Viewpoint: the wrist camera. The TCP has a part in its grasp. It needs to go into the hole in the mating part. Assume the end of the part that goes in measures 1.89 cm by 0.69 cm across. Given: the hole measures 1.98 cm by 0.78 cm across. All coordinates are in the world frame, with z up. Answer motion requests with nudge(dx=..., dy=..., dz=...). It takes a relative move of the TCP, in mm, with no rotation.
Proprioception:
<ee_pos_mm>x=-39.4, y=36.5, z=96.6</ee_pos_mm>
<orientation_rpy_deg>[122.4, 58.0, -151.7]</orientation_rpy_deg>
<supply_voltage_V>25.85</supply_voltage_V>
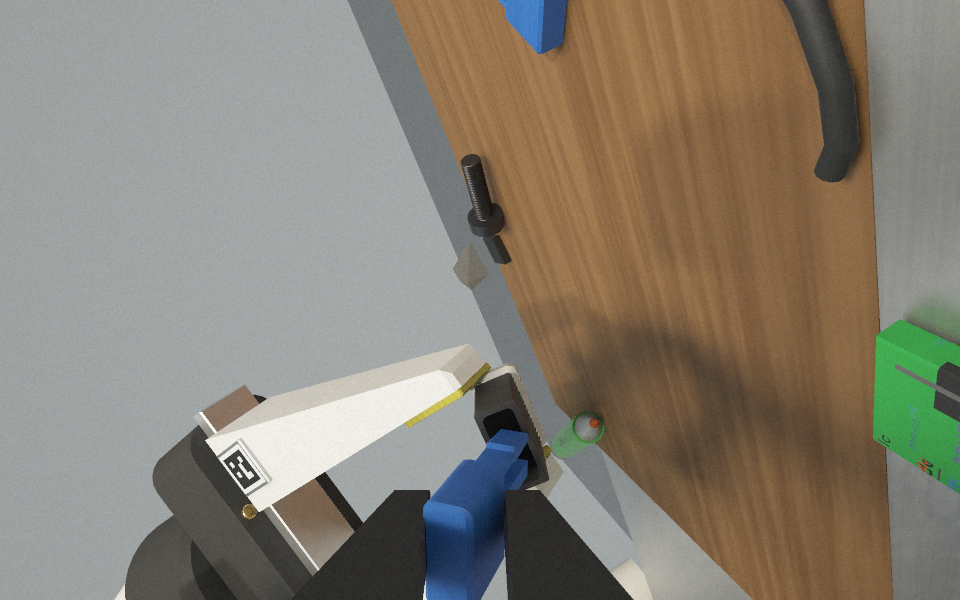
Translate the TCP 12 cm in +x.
nudge(dx=120.0, dy=0.0, dz=0.0)
